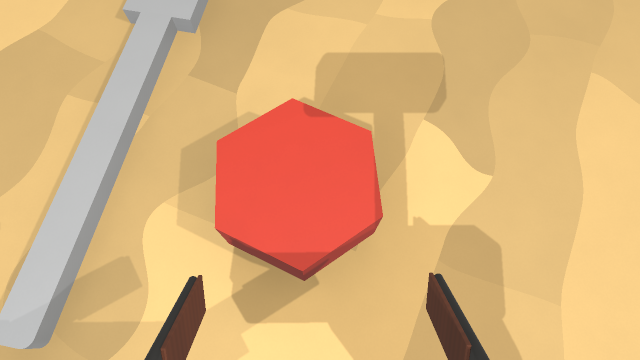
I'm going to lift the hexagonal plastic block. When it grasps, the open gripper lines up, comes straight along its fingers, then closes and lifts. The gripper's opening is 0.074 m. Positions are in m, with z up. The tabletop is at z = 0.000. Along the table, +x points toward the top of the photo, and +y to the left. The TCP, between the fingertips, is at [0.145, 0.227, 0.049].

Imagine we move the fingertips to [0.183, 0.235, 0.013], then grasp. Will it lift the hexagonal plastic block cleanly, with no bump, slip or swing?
Yes
